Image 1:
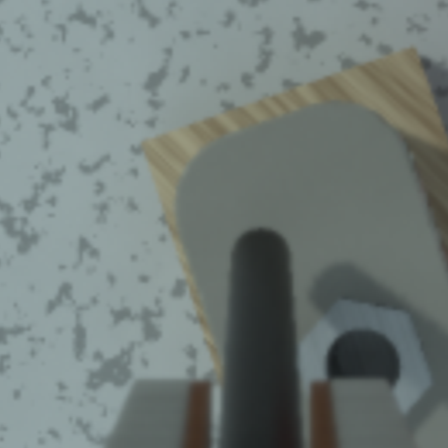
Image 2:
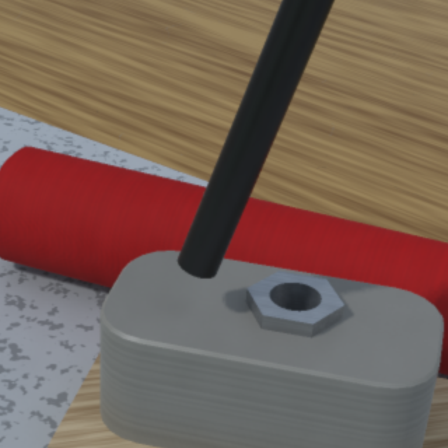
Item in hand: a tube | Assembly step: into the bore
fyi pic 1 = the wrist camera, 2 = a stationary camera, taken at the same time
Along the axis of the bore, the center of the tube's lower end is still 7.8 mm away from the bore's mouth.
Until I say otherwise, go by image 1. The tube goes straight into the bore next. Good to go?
Not yet. Tilt the tube's tail end 8 degrees to the left and 15 degrees toward the top of the picture, pivoting on its tip. Shift the tube 12.9 mm to the right and 15.1 mm toward the bottom of the picture. Then push it straight in.
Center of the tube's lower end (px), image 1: [260, 257]
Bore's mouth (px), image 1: [362, 366]
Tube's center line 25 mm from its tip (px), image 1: [260, 318]
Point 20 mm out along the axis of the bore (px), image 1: [351, 384]
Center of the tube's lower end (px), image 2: [197, 265]
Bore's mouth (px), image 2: [295, 296]
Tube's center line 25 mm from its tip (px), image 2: [243, 154]
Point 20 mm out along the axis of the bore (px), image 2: [305, 206]
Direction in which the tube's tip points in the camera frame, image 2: [-0.35, 0.77, 0.54]
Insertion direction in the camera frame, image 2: [-0.07, 0.83, 0.56]
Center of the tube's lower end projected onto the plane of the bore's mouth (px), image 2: [195, 300]
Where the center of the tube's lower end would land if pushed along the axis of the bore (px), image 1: [268, 255]

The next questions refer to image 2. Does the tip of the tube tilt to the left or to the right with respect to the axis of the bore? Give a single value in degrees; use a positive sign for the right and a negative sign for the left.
-17

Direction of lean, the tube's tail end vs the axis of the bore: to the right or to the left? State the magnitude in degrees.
17 degrees right
